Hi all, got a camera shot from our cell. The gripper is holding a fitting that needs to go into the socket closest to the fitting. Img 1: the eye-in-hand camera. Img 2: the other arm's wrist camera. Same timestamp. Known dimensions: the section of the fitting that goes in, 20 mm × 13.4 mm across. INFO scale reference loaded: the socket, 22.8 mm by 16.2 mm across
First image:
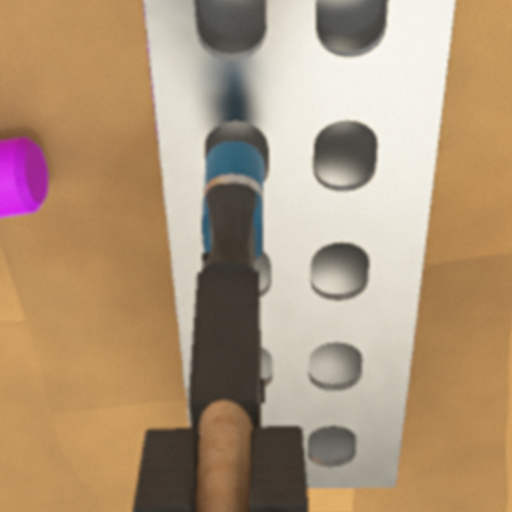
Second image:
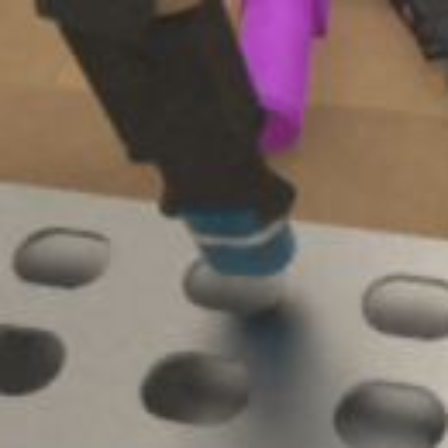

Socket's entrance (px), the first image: x=236, y=158
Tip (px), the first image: x=234, y=170
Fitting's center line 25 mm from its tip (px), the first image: x=232, y=258
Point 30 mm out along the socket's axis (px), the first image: x=233, y=244
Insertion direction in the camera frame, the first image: [0.00, -0.54, 0.84]
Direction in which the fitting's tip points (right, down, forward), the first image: [0.00, -0.65, 0.76]
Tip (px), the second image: x=251, y=252
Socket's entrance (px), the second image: x=234, y=281
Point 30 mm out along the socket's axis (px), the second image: x=206, y=190
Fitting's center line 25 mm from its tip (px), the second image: x=212, y=168
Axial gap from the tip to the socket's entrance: 12 mm
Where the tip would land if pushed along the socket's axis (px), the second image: x=259, y=284
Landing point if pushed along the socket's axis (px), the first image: x=236, y=139
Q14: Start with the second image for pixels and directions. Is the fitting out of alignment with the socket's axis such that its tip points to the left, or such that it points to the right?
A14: Right
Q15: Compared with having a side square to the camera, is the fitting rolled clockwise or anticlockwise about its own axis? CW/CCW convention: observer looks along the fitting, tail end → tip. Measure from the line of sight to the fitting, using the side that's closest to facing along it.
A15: Clockwise
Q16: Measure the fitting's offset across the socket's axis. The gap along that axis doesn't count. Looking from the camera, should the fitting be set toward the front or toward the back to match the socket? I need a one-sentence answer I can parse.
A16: It should be set toward the back.
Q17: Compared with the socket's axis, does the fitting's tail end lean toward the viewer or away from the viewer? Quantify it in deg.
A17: Away, 4 deg
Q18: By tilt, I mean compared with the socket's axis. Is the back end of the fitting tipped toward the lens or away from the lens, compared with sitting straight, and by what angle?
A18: Away from the lens, 4°
